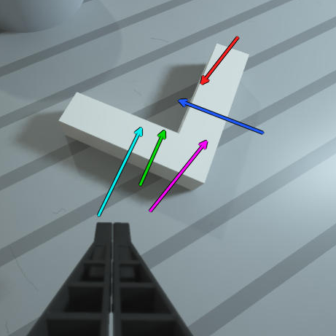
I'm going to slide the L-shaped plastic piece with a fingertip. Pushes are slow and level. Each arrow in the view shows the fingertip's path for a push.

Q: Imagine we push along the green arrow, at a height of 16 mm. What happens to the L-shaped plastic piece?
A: It slides along with almost no turn.

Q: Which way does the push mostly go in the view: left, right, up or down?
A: up
